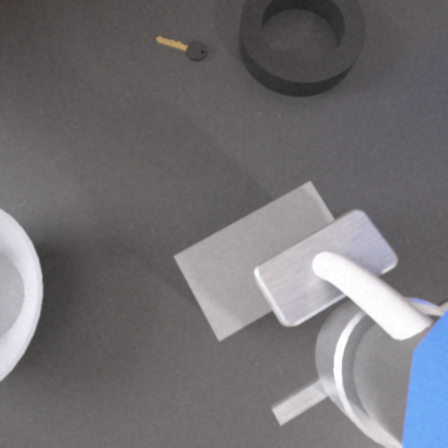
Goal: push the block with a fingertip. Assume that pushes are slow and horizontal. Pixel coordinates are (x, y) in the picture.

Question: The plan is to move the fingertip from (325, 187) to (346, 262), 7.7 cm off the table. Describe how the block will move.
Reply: It slides, and turns clockwise by about 10° (seen from above).
